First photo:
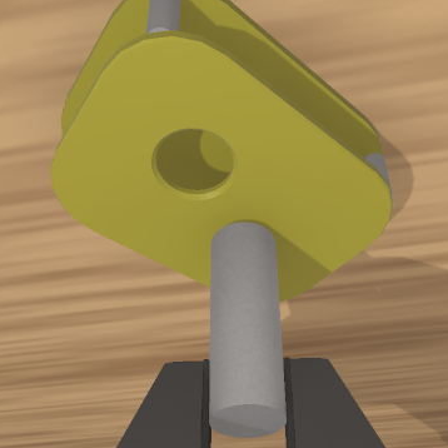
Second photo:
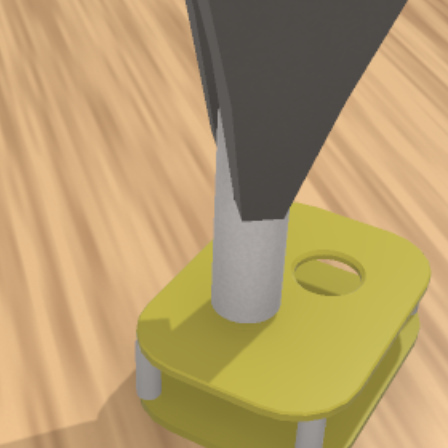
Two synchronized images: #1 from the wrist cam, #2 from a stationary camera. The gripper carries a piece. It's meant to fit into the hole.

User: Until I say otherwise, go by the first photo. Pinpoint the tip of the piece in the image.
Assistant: x=243, y=246
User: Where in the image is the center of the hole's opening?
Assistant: x=194, y=166
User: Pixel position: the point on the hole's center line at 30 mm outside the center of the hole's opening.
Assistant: x=190, y=295
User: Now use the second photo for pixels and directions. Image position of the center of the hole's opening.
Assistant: x=328, y=272
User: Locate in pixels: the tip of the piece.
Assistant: x=245, y=300
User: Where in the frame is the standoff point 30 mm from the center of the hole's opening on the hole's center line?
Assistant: x=344, y=148
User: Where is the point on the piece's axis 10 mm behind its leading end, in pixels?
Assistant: x=248, y=260
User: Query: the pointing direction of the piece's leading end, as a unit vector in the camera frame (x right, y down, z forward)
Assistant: [-0.05, 0.78, 0.63]
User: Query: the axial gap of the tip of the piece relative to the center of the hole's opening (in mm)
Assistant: 1.5
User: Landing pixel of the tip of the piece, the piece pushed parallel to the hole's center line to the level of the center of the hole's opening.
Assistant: x=245, y=306
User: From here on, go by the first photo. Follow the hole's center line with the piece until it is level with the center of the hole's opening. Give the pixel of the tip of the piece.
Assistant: x=243, y=241
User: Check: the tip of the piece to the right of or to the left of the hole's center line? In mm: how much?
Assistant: 9.6 mm right
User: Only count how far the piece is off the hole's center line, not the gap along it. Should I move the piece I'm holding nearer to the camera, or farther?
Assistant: I should move it nearer.
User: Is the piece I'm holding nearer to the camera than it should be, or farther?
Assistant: It's farther than it should be.
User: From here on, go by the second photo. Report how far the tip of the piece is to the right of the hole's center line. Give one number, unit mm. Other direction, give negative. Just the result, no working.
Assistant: -16.2
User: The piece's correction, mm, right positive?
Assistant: 16.2 mm
